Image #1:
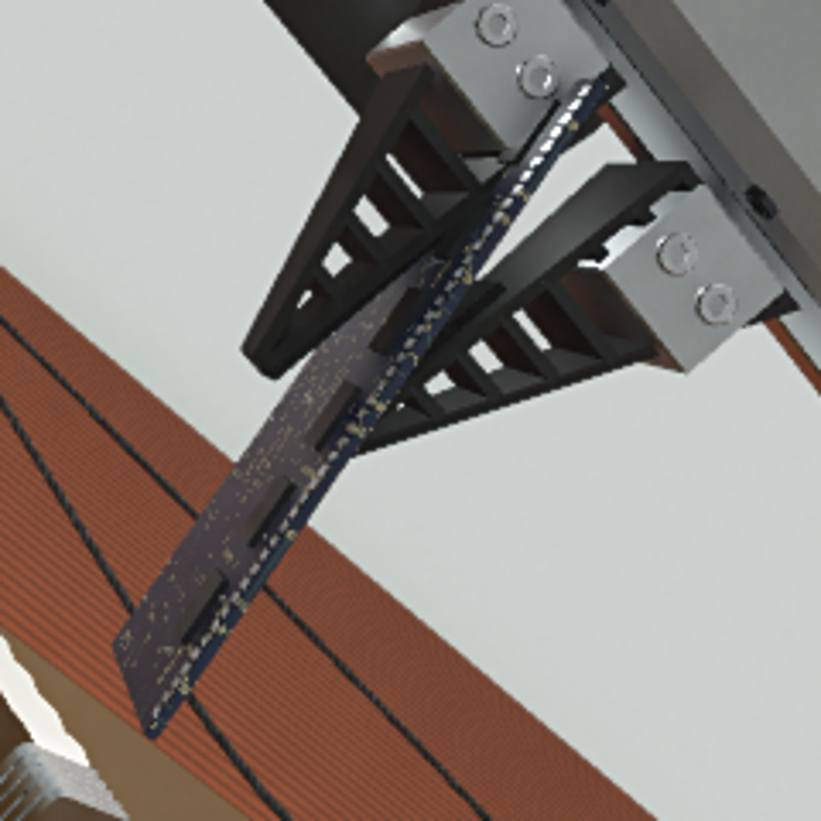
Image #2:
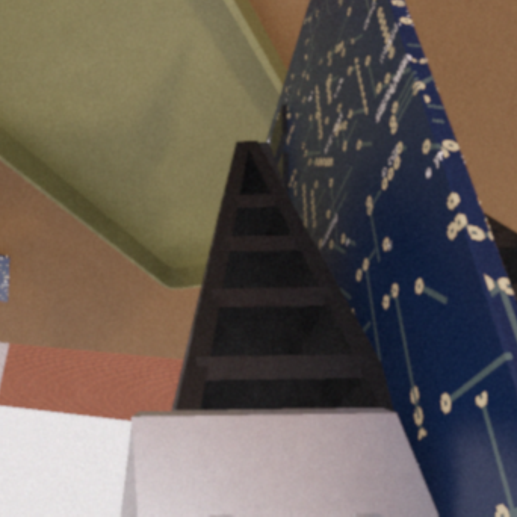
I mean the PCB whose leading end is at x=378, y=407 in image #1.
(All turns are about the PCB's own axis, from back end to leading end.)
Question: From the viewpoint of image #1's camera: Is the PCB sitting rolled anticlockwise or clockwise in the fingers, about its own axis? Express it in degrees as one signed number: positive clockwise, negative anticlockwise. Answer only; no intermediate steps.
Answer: -15
